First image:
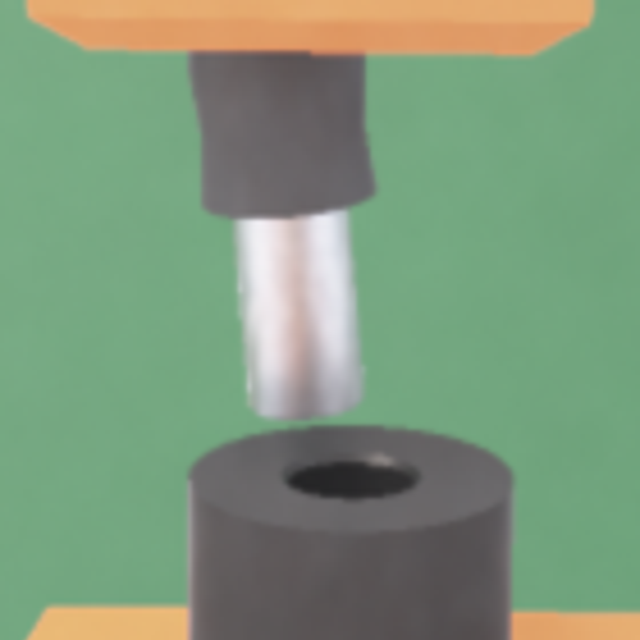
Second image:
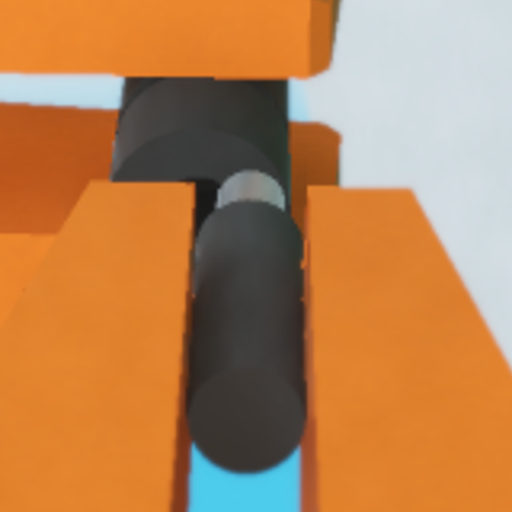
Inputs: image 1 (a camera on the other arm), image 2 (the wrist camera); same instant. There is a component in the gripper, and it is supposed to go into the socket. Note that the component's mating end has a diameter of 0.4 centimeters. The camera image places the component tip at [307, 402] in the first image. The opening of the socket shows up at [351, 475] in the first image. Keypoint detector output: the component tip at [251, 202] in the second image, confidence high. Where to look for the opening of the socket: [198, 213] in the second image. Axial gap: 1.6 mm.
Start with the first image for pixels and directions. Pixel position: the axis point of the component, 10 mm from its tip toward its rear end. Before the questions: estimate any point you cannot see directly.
[282, 120]

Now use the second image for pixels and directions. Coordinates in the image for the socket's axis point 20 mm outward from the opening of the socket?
[186, 389]

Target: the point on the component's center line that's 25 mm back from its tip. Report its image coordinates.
[246, 390]

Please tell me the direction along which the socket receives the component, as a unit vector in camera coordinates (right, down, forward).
[0.01, -0.31, 0.95]

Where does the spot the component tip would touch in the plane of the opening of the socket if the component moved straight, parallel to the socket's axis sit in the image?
[251, 190]

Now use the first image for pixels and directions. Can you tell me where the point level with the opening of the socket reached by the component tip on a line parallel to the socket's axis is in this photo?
[307, 445]

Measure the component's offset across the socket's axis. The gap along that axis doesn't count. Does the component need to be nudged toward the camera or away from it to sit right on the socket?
Toward it

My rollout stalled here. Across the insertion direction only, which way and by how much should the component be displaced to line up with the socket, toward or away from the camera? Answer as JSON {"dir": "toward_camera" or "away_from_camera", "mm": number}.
{"dir": "toward_camera", "mm": 3.1}

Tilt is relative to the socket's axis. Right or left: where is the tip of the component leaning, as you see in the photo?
right

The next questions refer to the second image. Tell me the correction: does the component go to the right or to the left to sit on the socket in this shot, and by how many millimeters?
To the left, 3.1 millimeters

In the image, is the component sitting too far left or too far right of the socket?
Right
